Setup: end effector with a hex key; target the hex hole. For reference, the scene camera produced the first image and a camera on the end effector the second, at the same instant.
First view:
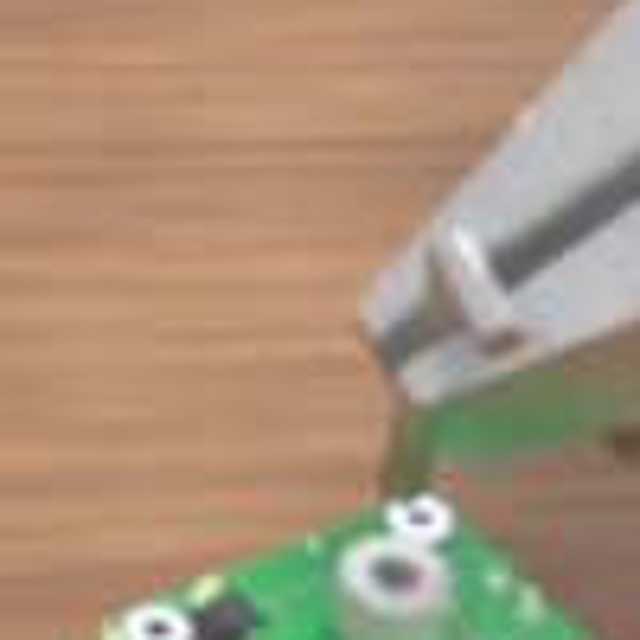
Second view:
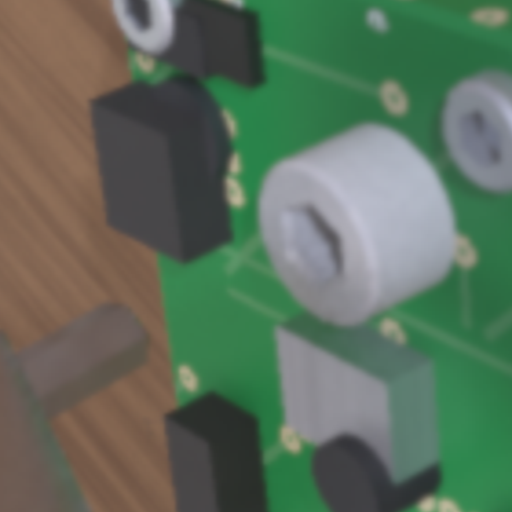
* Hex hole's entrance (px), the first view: [395, 572]
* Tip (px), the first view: [399, 493]
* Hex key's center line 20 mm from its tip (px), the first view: [435, 343]
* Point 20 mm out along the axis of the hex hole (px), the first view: [420, 417]
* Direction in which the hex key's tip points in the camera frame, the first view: [-0.08, 0.66, 0.74]
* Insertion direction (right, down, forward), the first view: [-0.04, 0.71, 0.70]
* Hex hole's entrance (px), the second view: [312, 246]
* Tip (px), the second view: [130, 330]
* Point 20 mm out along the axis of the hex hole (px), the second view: [39, 379]
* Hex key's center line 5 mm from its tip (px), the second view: [62, 369]
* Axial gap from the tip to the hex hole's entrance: 12.2 mm
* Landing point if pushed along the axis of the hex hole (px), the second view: [290, 252]
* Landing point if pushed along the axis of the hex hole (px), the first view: [384, 587]

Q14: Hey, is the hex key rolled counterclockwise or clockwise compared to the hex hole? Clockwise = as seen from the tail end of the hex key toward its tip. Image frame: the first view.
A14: Clockwise

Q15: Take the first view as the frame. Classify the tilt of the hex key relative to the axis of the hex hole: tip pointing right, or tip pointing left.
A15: Left

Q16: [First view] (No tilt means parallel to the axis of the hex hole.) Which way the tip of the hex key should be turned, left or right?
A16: It should be turned to the right.

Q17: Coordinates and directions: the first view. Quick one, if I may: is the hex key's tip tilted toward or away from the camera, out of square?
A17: Away

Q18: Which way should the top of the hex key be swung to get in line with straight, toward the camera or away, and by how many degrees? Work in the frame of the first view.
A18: Away from the camera, 3°

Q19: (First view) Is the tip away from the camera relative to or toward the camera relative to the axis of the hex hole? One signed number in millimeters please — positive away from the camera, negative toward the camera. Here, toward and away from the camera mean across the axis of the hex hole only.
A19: -2.4

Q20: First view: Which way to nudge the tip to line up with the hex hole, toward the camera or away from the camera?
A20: Away
